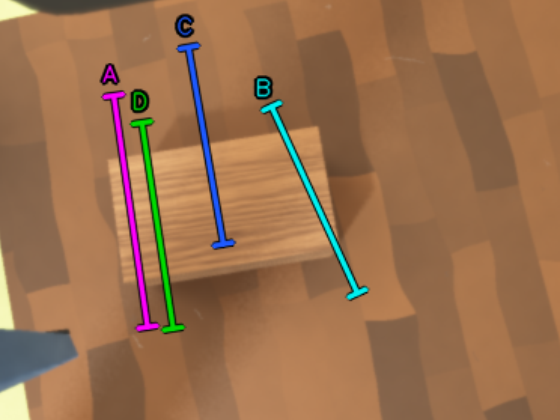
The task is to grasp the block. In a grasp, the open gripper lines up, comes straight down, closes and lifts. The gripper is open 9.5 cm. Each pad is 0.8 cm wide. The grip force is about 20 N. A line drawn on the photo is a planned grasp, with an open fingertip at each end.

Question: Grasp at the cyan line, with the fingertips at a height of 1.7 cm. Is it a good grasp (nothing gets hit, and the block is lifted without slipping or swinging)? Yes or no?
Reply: Yes
